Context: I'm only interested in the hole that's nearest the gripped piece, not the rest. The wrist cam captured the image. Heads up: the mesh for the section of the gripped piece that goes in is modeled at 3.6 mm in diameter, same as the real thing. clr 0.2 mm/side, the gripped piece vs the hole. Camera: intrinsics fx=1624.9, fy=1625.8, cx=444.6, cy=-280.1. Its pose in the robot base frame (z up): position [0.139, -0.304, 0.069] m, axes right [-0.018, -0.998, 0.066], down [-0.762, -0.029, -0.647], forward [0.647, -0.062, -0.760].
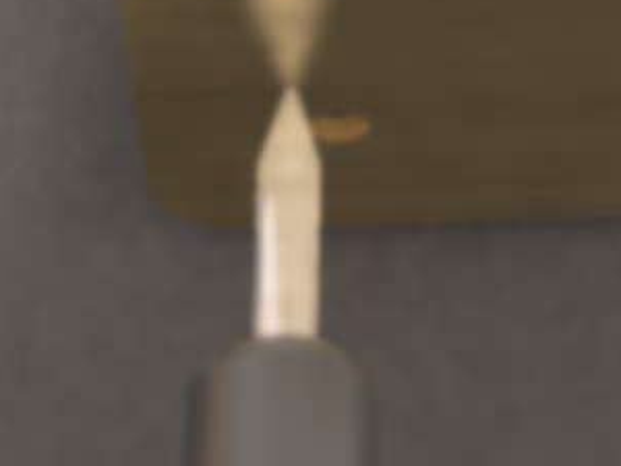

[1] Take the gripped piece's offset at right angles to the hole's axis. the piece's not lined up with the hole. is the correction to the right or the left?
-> to the right

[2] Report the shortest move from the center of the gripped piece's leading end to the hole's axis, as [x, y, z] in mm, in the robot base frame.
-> [0.1, -3.1, -5.7]

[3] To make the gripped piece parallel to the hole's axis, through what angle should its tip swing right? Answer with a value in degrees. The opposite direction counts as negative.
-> -1

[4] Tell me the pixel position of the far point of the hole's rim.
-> x=338, y=141

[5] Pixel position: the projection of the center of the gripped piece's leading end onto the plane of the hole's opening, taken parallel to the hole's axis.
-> x=291, y=88

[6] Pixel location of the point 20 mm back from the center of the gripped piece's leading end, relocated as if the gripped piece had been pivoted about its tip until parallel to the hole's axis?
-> x=292, y=416

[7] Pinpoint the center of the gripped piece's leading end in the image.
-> x=291, y=91

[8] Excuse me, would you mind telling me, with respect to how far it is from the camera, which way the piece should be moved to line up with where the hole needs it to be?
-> Farther from the camera

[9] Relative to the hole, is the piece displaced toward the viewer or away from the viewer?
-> Toward the viewer

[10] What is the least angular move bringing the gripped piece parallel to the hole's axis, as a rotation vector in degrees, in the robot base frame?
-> [0, -9, 1]

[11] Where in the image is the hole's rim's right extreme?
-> x=367, y=126

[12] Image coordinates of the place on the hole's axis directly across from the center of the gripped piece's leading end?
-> x=338, y=130

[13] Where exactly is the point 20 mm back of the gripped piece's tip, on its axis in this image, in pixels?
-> x=283, y=394

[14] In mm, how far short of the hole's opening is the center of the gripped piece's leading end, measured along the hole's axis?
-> 0.2 mm

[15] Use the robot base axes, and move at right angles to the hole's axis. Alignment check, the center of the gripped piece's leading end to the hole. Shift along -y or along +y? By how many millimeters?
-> -y, 3.1 mm

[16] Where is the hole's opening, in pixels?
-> x=338, y=127

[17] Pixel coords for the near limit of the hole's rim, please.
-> x=338, y=114

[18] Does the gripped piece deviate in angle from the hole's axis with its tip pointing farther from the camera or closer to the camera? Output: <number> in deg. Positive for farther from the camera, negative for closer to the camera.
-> +9

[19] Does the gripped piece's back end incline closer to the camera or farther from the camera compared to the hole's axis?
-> Closer
